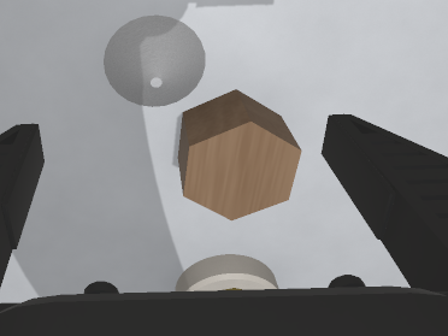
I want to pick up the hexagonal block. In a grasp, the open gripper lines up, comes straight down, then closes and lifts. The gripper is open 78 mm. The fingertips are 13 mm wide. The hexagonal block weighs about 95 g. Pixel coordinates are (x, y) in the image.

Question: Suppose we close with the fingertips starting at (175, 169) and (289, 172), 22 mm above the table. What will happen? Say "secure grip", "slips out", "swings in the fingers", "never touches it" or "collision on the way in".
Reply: secure grip
